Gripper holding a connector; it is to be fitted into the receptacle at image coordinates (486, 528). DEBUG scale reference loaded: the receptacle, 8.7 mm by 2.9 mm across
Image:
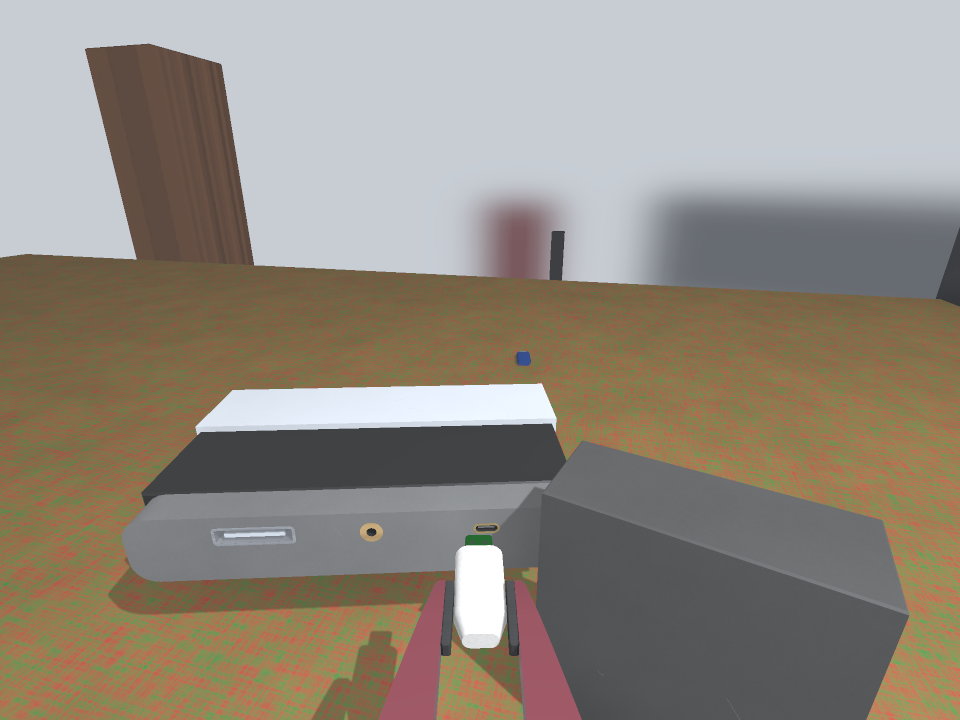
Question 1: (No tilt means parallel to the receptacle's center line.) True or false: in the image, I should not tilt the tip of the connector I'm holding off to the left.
False
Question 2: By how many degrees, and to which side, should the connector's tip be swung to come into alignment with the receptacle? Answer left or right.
2 degrees, left
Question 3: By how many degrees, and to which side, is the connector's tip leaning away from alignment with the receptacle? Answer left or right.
2 degrees, right
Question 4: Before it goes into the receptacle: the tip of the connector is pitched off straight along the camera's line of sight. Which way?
Toward the lens
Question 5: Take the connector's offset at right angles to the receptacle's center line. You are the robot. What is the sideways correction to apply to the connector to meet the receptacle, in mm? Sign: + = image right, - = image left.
+3 mm
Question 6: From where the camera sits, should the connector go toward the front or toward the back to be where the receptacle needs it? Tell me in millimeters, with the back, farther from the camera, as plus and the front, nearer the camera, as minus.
+28 mm
